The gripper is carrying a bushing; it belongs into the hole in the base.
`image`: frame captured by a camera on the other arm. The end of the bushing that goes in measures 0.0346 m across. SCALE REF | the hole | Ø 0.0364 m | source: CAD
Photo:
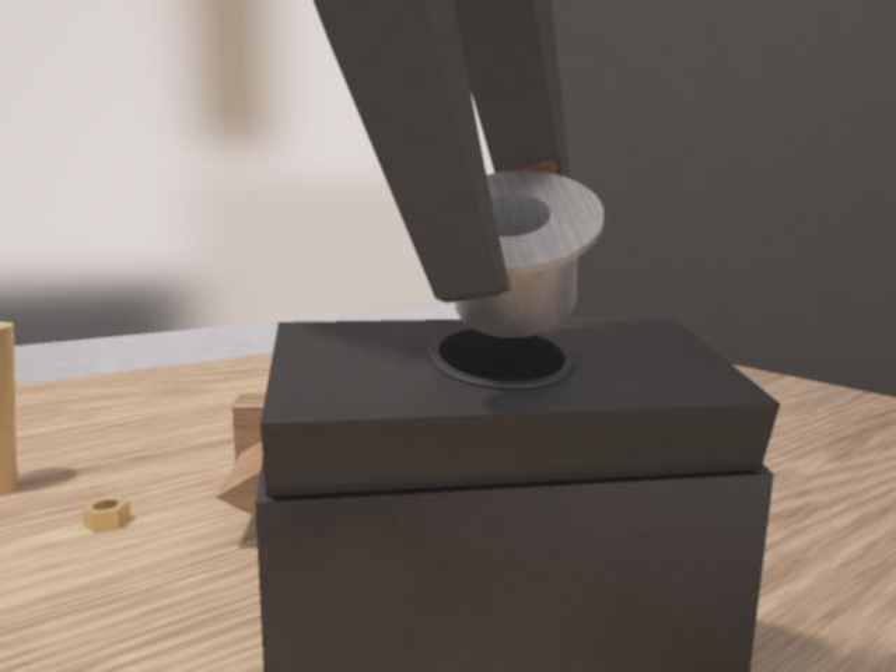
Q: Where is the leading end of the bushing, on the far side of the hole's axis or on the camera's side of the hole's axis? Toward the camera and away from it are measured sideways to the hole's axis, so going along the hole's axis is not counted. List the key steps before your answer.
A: Leading end at (514,297), hole at (501,352)
Gap along the axis ≈ 14.8 mm
Pushed straight in, it lands at (509,344)
Its miss has a component of 8.6 px away from the camera
Scale that way ≈ 1.41 px/mm
Offset = 8.6 / 1.41 = 6.1 mm
Answer: Far side
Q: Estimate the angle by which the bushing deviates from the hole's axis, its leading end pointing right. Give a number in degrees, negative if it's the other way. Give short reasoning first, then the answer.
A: Leading end at (514,297)
20 mm back along its center line: (511,238)
If it were straight, that would be at (521,228)
The difference has a component of 8.1 px left
At about 3.73 px/mm, that's 8.1 / 3.73 = 2.2 mm
Its rear end leans asin(2.2 / 20) = 6° that way, so its leading end points right
Answer: 6
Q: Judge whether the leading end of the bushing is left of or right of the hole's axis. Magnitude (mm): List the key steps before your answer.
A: Leading end at (514,297), hole at (501,352)
Gap along the axis ≈ 14.8 mm
Pushed straight in, it lands at (509,344)
Its miss has a component of 7.4 px right
Scale that way ≈ 3.45 px/mm
Offset = 7.4 / 3.45 = 2.1 mm
Answer: Right, 2.1 mm
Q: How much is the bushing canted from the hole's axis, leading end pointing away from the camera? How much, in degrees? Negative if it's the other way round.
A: 19
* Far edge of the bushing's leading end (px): (515,262)
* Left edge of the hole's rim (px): (438,346)
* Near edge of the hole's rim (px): (498,380)
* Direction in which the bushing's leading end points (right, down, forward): [0.11, 0.74, 0.67]
